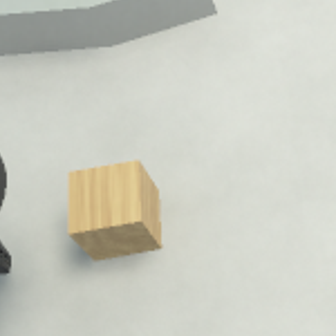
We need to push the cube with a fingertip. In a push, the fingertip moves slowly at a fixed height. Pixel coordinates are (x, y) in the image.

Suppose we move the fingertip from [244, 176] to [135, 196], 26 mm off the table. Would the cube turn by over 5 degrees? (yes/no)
no
